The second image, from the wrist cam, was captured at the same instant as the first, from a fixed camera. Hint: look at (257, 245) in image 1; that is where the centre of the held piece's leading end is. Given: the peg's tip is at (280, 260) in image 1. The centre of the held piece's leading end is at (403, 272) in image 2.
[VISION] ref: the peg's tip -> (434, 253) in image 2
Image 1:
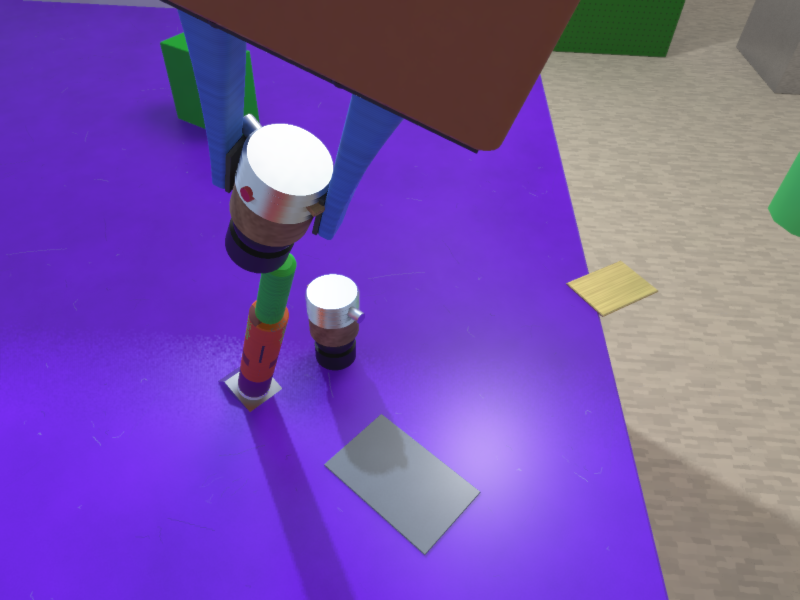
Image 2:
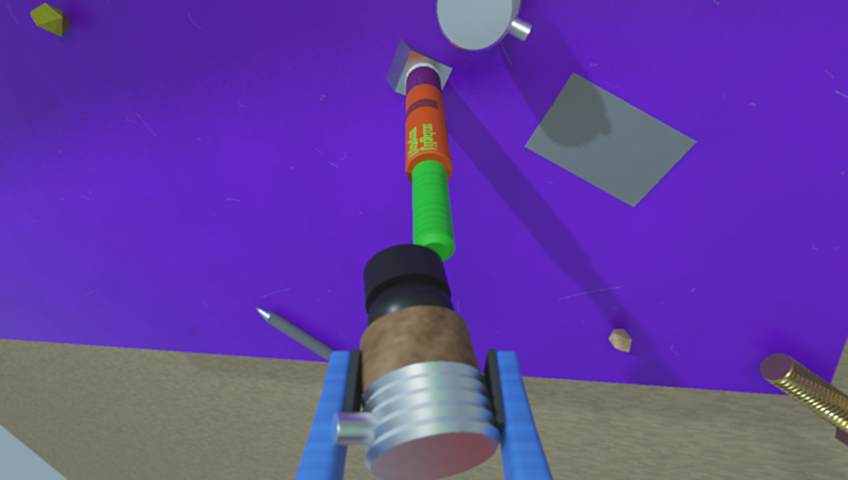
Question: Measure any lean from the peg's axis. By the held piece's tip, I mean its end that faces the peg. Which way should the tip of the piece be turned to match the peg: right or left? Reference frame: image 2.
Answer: Right
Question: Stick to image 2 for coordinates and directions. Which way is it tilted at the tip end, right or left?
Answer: left
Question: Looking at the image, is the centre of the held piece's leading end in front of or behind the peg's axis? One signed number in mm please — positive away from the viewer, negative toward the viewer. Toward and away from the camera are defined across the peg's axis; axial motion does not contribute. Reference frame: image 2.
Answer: 2
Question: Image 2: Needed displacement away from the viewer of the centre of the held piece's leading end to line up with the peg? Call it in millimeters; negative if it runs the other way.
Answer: -2
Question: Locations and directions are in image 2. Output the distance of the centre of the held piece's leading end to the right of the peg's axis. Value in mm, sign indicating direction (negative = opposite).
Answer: -10
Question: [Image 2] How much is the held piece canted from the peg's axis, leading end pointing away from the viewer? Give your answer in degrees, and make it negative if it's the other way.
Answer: -0.7
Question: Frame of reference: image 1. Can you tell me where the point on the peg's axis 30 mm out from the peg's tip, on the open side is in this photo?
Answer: (290, 215)
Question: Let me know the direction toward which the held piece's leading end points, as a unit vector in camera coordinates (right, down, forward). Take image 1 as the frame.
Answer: [-0.38, 0.42, 0.82]
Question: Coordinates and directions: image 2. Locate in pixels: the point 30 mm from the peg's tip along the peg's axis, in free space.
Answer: (439, 332)
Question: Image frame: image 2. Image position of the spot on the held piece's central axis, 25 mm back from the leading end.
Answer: (415, 340)
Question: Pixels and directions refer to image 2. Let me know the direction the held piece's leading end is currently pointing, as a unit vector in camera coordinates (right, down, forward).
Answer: [-0.16, -0.69, 0.71]
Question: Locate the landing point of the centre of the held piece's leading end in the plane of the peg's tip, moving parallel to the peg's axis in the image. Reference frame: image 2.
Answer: (403, 259)
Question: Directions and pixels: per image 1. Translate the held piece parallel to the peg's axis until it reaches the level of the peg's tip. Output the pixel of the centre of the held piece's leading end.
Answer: (256, 253)
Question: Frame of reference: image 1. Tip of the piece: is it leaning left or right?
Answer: Left.
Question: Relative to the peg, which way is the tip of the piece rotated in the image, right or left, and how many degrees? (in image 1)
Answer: Left, 6.8 degrees
